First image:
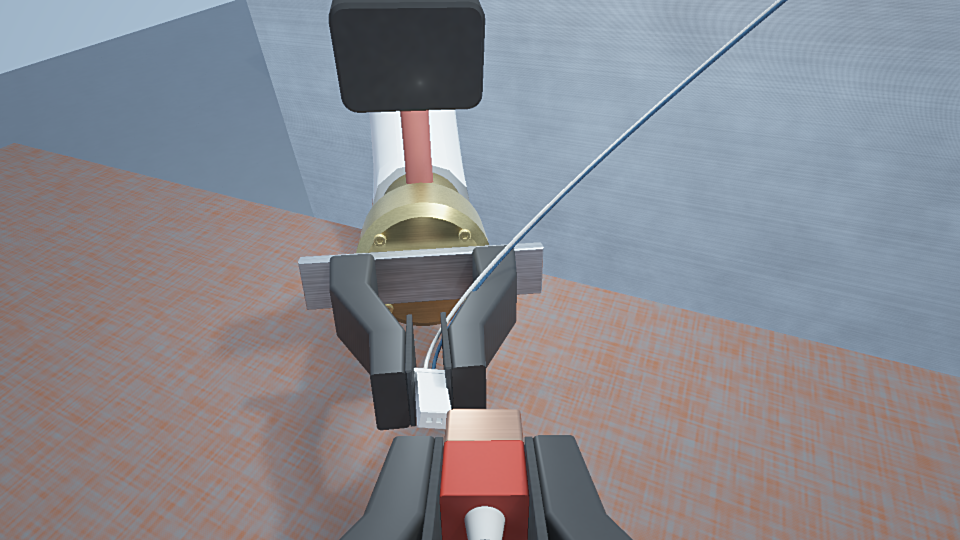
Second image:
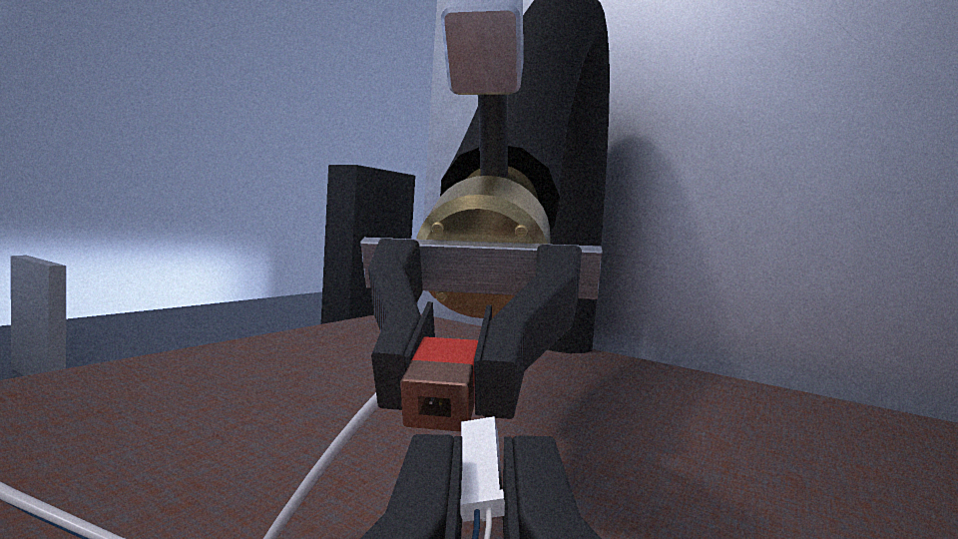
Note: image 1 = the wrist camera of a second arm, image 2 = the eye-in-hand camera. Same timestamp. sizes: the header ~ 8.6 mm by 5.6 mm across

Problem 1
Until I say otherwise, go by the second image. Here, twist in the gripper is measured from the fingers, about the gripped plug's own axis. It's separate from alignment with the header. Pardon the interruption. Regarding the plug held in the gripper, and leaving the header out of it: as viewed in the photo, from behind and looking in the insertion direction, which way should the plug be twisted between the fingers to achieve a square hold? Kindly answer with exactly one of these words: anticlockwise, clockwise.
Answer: clockwise

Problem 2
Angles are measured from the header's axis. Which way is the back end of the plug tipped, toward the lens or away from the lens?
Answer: Away from the lens

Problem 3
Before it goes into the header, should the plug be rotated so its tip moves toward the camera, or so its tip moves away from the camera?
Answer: It should be rotated so its tip moves away from the camera.

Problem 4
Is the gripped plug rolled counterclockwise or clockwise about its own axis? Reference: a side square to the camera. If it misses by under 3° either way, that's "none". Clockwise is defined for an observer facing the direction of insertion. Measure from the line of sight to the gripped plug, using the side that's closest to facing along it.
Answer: counterclockwise

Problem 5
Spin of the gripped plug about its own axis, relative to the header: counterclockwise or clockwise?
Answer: counterclockwise

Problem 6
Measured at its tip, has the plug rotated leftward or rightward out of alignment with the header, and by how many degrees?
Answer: Leftward, 11°

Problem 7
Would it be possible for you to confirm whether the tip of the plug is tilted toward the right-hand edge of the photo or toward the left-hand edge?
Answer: It is tilted toward the left-hand edge.

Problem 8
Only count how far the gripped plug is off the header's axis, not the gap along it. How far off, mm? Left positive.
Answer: -12.2 mm
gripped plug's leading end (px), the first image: [434, 420]
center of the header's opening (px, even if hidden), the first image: [483, 431]
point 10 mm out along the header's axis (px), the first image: [483, 403]
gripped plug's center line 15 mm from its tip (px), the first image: [430, 390]
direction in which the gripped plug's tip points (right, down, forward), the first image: [0.15, 0.25, -0.96]
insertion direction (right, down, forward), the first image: [0.00, 0.43, -0.90]
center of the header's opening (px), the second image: [434, 406]
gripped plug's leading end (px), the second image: [479, 425]
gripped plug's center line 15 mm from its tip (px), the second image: [481, 478]
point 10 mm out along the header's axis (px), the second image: [425, 431]
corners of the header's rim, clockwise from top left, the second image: [417, 396], [450, 398], [451, 417], [418, 414]
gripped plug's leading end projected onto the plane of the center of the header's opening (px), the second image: [482, 413]
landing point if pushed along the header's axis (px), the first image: [432, 434]

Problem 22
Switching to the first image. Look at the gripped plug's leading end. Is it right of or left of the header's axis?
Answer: left

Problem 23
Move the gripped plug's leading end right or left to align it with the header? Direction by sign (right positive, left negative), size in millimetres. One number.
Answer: 12.3
